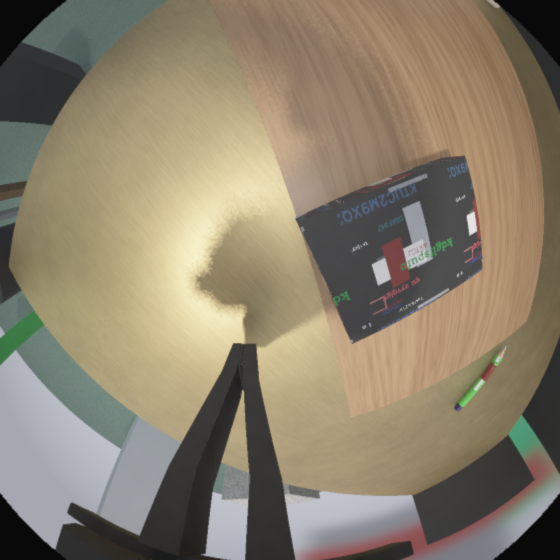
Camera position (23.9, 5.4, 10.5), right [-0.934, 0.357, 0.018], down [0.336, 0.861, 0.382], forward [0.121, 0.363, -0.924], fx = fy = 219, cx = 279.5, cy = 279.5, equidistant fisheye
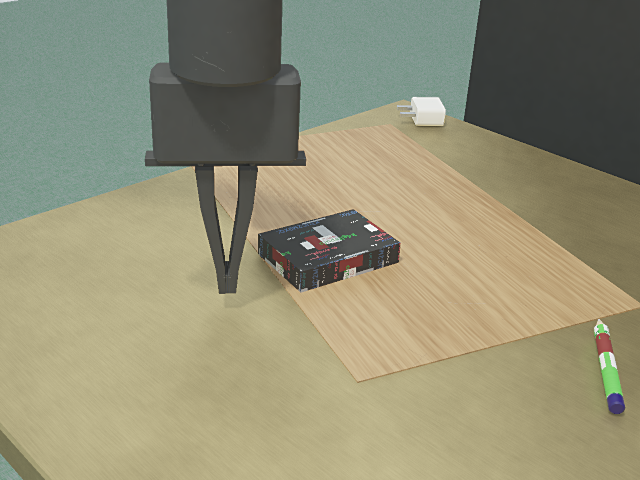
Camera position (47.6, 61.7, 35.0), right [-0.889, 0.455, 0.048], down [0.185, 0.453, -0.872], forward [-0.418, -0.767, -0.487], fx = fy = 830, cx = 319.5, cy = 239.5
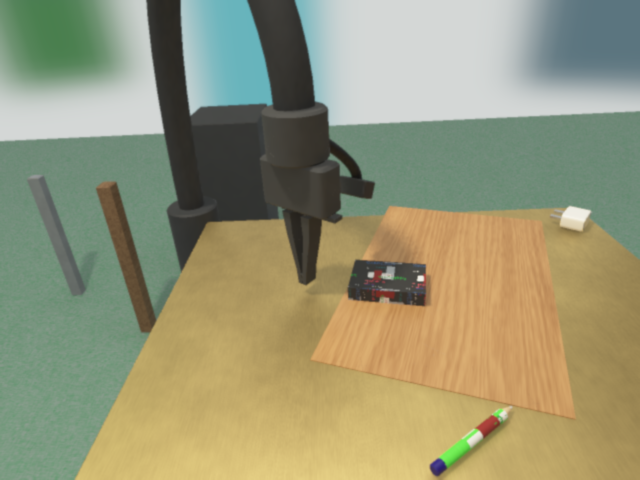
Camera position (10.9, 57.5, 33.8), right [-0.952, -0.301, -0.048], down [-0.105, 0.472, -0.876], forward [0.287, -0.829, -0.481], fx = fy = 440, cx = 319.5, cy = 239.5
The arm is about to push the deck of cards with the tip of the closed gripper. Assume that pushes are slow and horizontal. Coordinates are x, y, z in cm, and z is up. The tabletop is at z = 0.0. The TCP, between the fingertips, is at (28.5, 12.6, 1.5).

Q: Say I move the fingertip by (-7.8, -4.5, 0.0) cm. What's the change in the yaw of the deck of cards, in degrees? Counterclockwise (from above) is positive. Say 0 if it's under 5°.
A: -25

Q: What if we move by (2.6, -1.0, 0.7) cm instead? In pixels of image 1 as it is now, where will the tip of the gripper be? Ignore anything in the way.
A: (195, 363)

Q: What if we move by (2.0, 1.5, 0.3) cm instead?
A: (227, 384)

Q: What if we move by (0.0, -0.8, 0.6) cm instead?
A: (238, 354)

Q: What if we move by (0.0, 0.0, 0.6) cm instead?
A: (245, 364)

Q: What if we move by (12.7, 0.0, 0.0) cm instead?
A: (114, 383)

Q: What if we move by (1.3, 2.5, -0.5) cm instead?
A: (246, 382)
